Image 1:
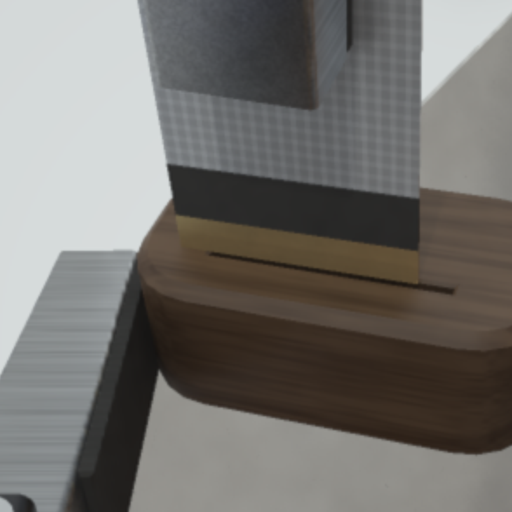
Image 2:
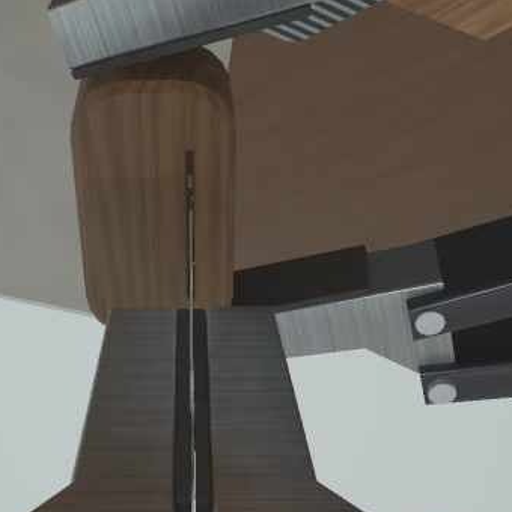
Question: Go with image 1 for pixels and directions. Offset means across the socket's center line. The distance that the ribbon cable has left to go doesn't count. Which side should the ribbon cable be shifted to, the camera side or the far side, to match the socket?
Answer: The camera side, 1 mm.

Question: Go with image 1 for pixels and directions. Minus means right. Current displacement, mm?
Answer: 3 mm

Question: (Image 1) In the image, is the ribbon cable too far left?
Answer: Yes
